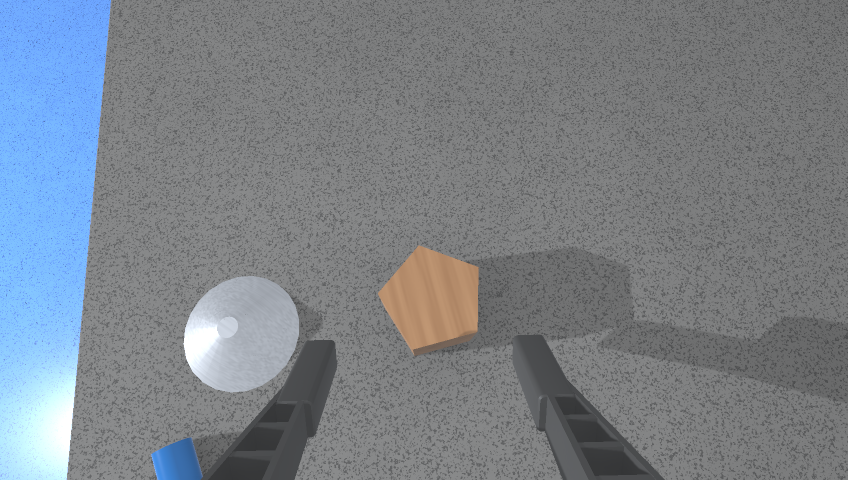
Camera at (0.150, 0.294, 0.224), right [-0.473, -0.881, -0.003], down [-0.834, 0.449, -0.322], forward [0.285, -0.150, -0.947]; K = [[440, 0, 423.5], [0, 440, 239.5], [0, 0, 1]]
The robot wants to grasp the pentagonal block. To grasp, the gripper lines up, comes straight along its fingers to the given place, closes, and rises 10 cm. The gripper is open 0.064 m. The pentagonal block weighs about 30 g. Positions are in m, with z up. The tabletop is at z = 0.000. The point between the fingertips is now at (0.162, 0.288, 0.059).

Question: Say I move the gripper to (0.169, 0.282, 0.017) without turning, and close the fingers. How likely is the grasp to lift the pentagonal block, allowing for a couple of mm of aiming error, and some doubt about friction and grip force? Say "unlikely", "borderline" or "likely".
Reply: likely

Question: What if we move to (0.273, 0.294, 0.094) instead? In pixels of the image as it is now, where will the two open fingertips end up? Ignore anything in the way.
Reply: (174, 73) and (352, 70)

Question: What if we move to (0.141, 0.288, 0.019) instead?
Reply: (374, 405) and (520, 401)
